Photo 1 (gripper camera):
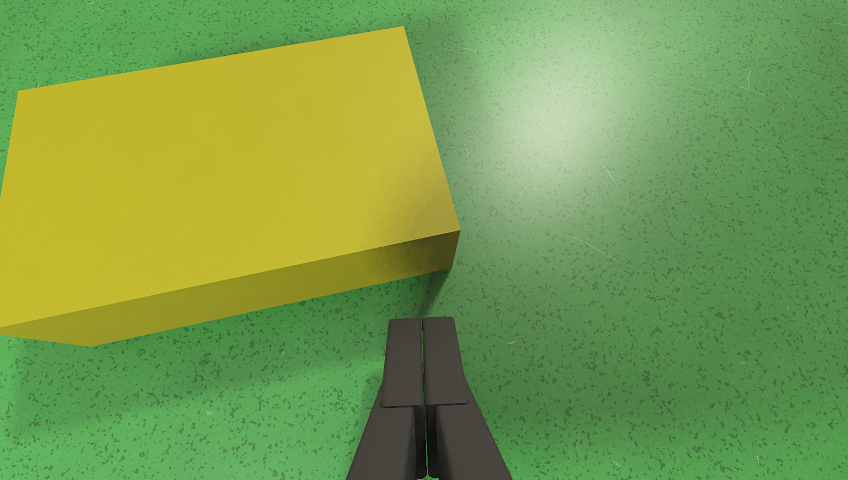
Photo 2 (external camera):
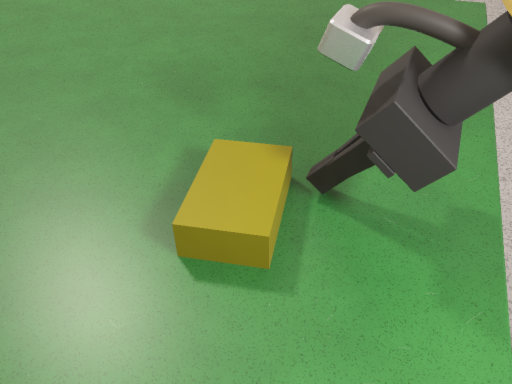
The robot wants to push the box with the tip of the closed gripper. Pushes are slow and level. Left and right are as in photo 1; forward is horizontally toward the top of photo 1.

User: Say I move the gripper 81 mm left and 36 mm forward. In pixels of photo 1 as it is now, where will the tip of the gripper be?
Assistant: (153, 224)

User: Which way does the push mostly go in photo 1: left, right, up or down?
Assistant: left

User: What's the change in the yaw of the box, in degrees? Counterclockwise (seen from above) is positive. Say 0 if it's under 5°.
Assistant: -21
